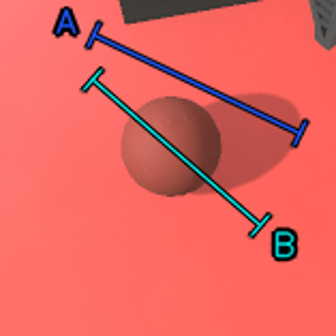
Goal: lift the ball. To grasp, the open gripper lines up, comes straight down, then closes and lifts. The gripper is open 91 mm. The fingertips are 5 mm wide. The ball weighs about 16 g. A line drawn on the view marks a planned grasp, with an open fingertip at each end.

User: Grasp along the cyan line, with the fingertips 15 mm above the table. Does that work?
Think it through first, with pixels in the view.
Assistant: Open fingertips: (92, 79) and (260, 225)
Way in: clear.
The fingers overlap it by 22 mm from their tips.
Width at the pads: 37 mm
Once gripped, the pads press on it head-on.
Weight: about 16 g
Center of mass: (171, 146), 1 mm horizontally from the middle of where it's gripped
The pads can hold that.
Answer: Yes
